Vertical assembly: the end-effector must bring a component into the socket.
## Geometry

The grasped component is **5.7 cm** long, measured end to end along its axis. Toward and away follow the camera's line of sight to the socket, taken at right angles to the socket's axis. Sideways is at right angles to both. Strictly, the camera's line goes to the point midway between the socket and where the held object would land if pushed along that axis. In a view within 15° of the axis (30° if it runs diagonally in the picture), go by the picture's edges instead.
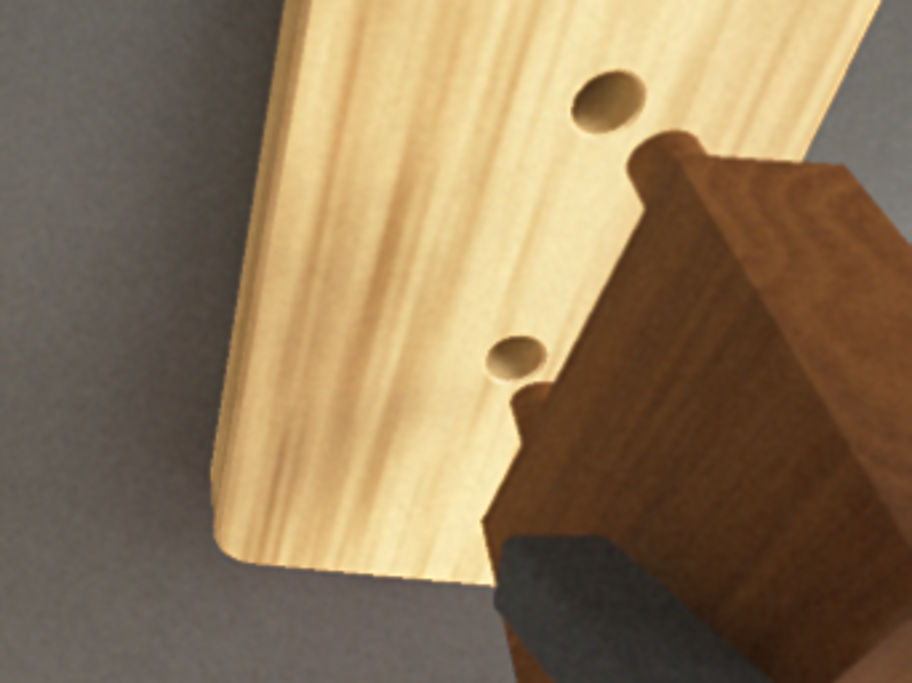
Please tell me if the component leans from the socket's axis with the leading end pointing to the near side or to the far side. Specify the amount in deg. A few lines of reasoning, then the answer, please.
If it were straight, the component would be seen about 37° from end-on
It's seen about 43° from end-on
Its tail end leans 43 - 37 = 6° to the far side, so its leading end points to the near side
=> 6° to the near side

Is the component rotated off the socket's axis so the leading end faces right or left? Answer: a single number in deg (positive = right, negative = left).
8

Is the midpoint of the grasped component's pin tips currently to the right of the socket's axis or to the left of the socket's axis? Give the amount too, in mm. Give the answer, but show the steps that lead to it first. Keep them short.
Leading end at (592, 289), socket at (557, 243)
Gap along the axis ≈ 11.3 mm
Pushed straight in, it lands at (559, 243)
Its miss has a component of 1.4 px right
Scale that way ≈ 9.23 px/mm
Offset = 1.4 / 9.23 = 0.2 mm
=> 0.2 mm right

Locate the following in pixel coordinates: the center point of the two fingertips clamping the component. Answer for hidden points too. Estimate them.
(695, 571)

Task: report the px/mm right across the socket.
9.2

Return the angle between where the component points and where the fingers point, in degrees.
27

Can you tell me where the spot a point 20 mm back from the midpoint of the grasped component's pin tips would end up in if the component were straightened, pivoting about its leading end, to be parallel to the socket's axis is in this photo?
(668, 394)

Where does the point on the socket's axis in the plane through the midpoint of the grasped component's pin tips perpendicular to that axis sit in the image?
(590, 289)
